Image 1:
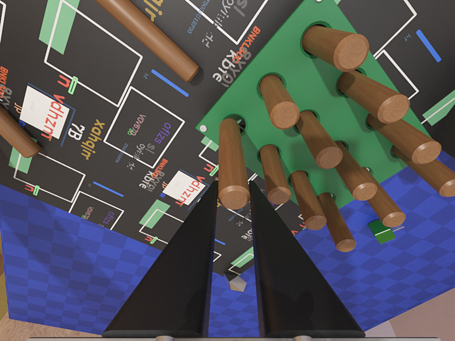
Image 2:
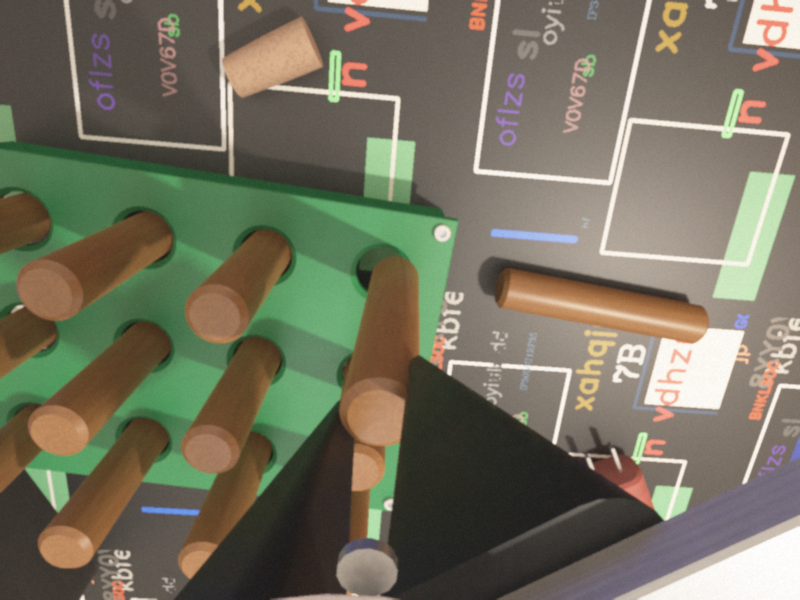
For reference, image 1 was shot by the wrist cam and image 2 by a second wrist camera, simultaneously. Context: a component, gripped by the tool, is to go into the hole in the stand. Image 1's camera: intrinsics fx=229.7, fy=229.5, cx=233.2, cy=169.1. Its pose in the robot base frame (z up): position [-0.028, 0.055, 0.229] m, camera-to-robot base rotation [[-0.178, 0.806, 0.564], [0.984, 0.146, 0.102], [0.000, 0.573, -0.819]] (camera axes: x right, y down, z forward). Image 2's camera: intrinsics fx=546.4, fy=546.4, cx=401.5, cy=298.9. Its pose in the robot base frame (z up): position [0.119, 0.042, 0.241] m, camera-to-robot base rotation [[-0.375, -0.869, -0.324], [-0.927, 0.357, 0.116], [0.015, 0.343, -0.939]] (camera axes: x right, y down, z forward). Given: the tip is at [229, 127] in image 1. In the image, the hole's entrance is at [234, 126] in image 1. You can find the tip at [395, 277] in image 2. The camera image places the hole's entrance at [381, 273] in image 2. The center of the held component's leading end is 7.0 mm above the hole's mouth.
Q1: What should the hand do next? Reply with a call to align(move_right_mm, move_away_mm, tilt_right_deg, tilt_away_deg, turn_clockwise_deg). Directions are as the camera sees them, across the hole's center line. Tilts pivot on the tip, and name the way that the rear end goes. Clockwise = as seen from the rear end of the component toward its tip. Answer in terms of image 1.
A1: align(5.0, 2.3, -3, 0, 0)
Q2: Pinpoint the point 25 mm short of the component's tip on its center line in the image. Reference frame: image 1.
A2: [230, 140]
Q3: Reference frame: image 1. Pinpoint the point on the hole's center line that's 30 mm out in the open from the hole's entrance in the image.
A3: [234, 141]
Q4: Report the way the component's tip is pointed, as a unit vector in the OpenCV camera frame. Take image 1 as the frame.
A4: [-0.05, -0.58, 0.82]
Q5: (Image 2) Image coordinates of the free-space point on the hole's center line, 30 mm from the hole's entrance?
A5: [380, 299]
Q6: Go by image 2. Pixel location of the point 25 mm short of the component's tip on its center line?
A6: [392, 301]
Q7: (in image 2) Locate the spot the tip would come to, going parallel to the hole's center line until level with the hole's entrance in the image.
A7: [395, 272]
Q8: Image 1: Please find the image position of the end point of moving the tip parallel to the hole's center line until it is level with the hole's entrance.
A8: [229, 124]
